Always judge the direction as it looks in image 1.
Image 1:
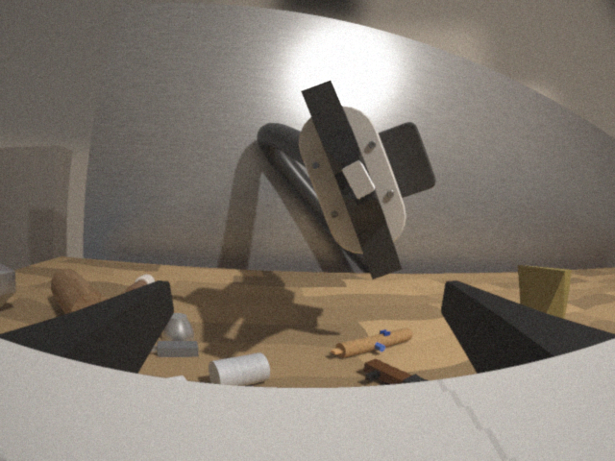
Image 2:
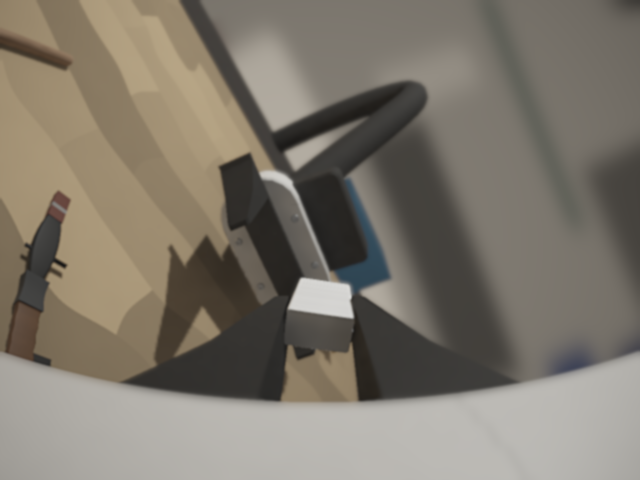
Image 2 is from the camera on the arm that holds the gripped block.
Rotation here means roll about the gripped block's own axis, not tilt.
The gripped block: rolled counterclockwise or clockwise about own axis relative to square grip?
counterclockwise
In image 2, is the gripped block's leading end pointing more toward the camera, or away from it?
away
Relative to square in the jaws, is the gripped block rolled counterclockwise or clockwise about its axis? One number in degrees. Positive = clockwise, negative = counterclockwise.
-8
